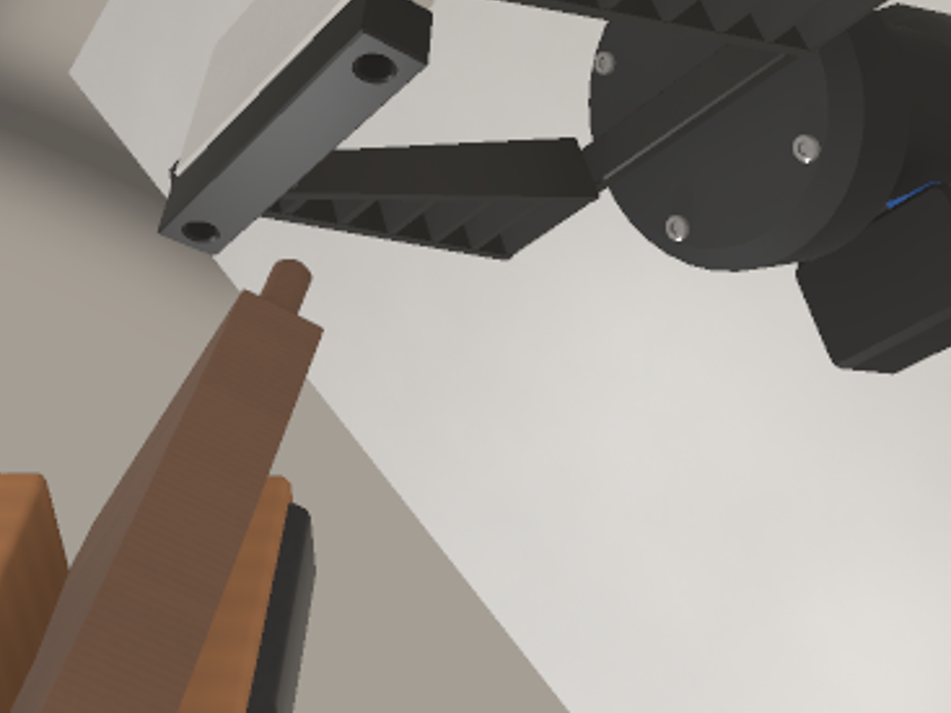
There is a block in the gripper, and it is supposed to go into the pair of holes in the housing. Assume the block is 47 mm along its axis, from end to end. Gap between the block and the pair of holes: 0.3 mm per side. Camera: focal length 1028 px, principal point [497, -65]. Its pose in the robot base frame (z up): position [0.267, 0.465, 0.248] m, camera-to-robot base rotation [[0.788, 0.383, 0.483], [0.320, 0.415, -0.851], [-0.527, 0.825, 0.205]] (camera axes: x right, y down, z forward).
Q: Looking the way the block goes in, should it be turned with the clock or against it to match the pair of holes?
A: With it

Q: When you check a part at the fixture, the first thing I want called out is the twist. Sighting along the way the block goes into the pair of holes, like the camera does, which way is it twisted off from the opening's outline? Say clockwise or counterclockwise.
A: counterclockwise

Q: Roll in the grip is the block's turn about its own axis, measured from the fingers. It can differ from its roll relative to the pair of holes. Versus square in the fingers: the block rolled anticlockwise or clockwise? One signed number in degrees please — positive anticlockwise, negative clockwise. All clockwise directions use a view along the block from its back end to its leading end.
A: -27

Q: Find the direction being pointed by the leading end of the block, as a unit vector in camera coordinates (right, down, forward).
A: [0.19, -0.53, 0.83]

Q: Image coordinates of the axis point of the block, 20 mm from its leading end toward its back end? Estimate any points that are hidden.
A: [139, 556]

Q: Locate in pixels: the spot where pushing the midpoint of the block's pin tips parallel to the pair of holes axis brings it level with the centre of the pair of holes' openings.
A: [270, 166]

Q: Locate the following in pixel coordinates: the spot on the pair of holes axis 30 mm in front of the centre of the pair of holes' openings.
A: [230, 381]

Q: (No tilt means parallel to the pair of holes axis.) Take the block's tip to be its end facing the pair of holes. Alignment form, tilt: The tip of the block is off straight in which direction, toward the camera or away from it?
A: The tip is off straight by 5° away from the camera.

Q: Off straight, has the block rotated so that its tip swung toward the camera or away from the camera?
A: Away from the camera

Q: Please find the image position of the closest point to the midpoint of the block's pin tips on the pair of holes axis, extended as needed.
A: [234, 364]

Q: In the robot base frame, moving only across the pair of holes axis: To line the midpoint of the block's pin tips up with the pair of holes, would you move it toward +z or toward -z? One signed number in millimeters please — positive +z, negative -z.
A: -2.3

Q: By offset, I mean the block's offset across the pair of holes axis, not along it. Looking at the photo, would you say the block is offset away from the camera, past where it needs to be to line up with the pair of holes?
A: Yes

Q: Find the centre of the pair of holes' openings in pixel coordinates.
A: [280, 157]

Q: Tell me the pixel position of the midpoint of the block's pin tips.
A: [223, 372]

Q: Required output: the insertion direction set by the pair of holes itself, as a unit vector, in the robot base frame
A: [0.13, -0.91, -0.40]

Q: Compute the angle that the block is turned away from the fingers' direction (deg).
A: 13°

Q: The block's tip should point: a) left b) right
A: a

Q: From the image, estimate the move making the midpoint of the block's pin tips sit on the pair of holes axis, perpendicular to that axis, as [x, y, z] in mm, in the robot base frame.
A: [0.0, 1.0, -2.3]

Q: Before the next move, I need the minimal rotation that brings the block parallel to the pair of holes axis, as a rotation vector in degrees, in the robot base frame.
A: [1, 5, -12]
